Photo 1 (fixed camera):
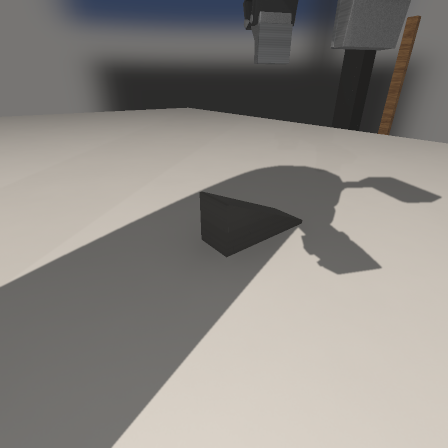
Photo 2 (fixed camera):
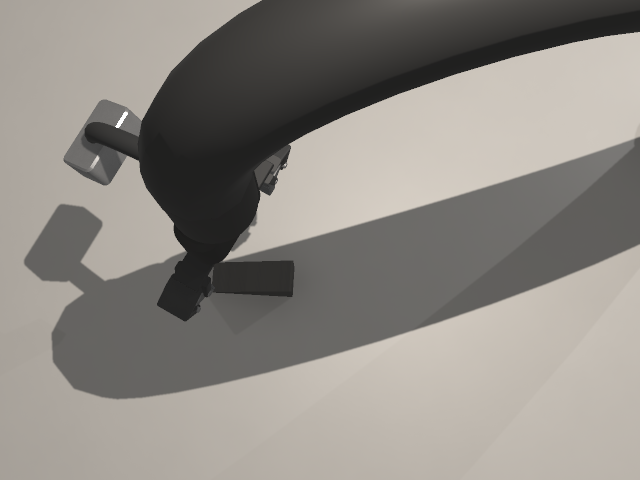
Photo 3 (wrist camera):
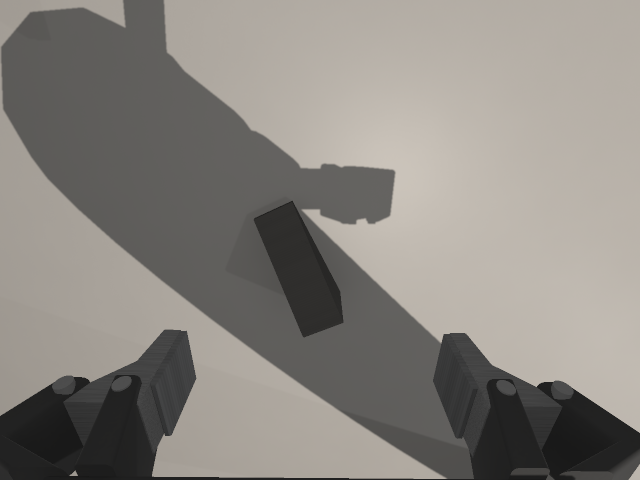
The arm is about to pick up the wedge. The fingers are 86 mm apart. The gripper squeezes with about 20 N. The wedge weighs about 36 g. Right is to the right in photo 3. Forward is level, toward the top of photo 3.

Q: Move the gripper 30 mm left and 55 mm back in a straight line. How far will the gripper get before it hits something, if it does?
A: All the way
